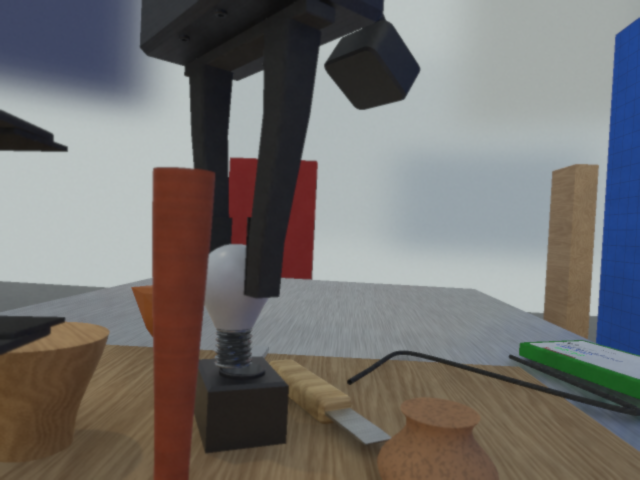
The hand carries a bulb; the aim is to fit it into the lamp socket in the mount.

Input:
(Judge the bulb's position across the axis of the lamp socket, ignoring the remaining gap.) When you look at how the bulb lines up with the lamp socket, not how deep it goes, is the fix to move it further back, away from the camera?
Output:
No
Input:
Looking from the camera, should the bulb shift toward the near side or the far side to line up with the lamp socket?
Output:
Near side
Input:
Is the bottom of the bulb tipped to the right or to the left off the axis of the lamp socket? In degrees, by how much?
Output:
right, 1°
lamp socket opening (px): (242, 368)
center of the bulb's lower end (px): (233, 364)
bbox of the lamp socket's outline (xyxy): [222, 362, 262, 374]
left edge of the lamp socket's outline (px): (222, 368)
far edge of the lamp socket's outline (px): (242, 362)
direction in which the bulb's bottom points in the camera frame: [-0.03, 1.00, -0.01]
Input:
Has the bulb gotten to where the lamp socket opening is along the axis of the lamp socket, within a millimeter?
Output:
yes
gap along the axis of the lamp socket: 0.4 mm
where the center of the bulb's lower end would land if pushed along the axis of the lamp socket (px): (233, 365)
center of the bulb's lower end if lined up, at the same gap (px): (242, 367)
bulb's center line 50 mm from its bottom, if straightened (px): (238, 253)
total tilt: 2°
